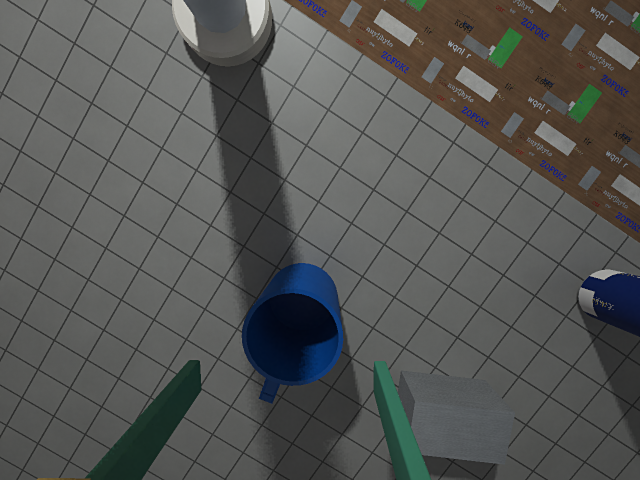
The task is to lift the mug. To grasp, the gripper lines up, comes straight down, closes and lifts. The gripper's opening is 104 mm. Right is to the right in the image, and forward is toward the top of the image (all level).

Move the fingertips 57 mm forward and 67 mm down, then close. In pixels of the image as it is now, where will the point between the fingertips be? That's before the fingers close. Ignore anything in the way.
(296, 261)

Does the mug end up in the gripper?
No
